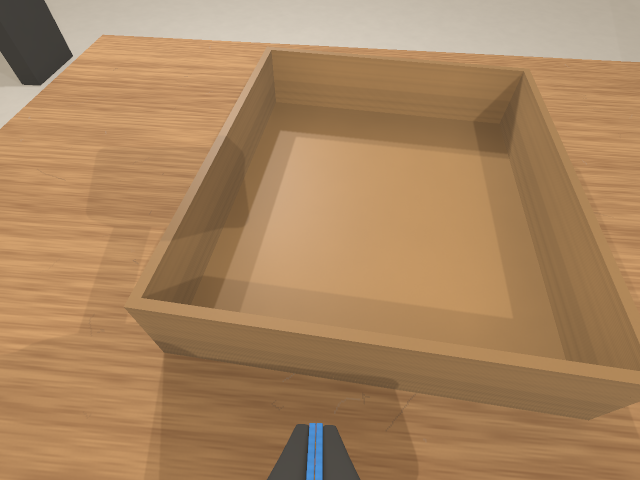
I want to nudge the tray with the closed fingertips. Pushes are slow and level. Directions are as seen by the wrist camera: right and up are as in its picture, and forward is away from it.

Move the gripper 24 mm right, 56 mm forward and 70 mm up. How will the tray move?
It slides along with almost no turn.

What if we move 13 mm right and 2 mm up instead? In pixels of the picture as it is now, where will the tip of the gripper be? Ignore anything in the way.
(362, 441)

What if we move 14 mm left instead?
(266, 448)
